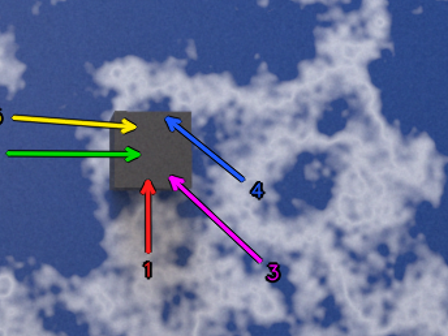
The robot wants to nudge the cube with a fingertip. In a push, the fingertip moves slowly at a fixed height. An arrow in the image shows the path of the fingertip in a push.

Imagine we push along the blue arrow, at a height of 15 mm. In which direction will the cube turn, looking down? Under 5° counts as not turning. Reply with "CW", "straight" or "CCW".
CCW
